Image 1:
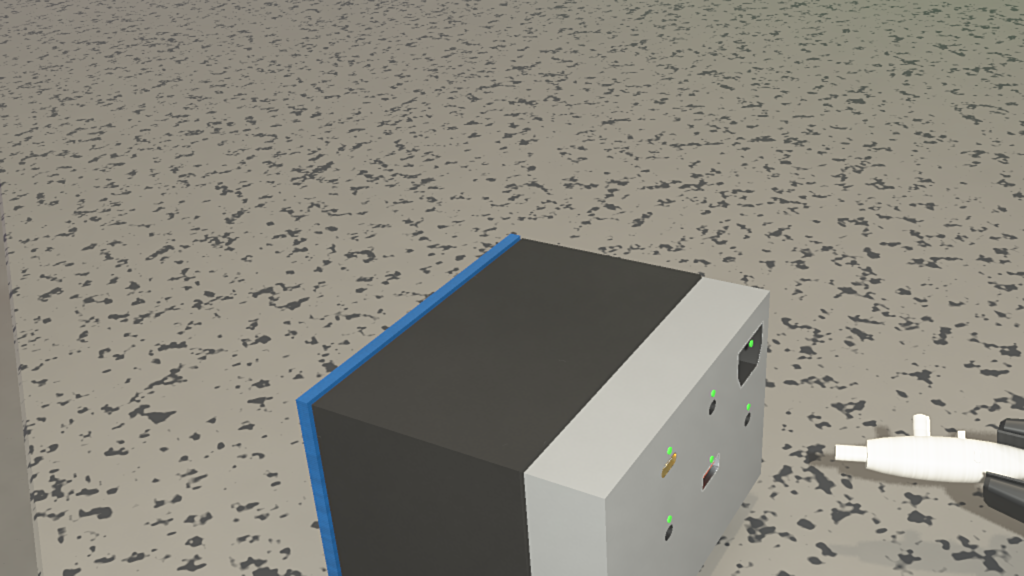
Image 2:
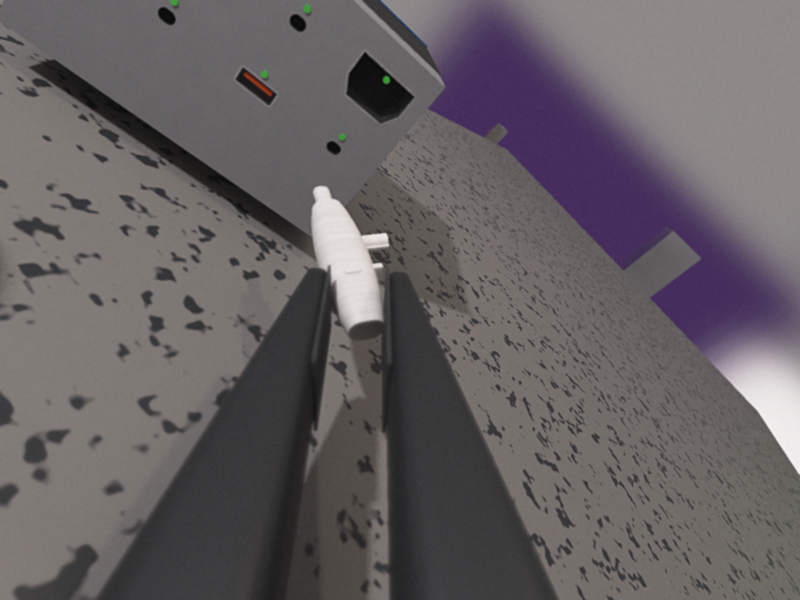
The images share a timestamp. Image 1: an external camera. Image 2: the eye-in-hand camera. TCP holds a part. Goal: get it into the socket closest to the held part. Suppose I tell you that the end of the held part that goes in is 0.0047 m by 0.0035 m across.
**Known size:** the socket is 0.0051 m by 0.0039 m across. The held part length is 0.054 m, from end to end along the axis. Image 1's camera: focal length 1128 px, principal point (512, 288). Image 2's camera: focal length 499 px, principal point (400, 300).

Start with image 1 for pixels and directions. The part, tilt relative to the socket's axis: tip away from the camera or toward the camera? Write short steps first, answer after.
If it were straight, the part would be seen about 79° from end-on
It's seen about 96° from end-on
Its tail end leans 96 - 79 = 17° away from the camera, so its tip points toward the camera
=> Toward

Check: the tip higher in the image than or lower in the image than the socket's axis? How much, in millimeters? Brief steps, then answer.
Tip at (835, 452), socket at (747, 419)
Gap along the axis ≈ 27.3 mm
Pushed straight in, it lands at (748, 428)
Its miss has a component of 8.9 px down in the image
Scale that way ≈ 3.22 px/mm
Offset = 8.9 / 3.22 = 2.8 mm
=> Lower, 2.8 mm

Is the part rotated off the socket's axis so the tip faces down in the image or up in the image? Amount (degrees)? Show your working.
Tip at (835, 452)
50 mm back along its center line: (1012, 463)
If it were straight, that would be at (1012, 499)
The difference has a component of 35.4 px up in the image
At about 3.5 px/mm, that's 35.4 / 3.5 = 10.1 mm
Its tail end leans asin(10.1 / 50) = 12° that way, so its tip points down in the image
=> Down, 12°

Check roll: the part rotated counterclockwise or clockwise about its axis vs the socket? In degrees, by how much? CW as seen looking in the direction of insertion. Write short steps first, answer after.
Across its tip, its midline runs from (835, 444) to (835, 459)
Matched to the socket, that would run from (834, 447) to (835, 456)
So it's rolled about 36° counterclockwise
=> Counterclockwise, 36°

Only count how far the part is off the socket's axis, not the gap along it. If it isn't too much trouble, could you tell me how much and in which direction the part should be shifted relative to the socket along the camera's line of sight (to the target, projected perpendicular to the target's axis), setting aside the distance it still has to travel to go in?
3.6 mm toward the camera

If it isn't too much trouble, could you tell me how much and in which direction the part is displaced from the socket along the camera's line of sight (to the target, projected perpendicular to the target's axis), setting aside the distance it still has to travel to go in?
3.6 mm away from the camera

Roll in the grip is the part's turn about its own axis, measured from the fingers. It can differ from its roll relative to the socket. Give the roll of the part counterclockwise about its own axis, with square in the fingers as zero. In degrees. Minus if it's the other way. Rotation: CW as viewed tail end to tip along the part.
-2
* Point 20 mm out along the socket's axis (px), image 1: (810, 436)
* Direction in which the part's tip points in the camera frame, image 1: [-0.98, -0.04, 0.18]
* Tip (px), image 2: (320, 191)
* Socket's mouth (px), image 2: (333, 147)
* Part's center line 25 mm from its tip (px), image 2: (339, 247)
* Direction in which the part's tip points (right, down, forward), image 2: [-0.29, -0.72, 0.63]
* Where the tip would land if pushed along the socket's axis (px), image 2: (328, 160)

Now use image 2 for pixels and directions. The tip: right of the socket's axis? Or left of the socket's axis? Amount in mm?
Left, 0.5 mm

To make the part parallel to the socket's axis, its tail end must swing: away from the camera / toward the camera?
Toward
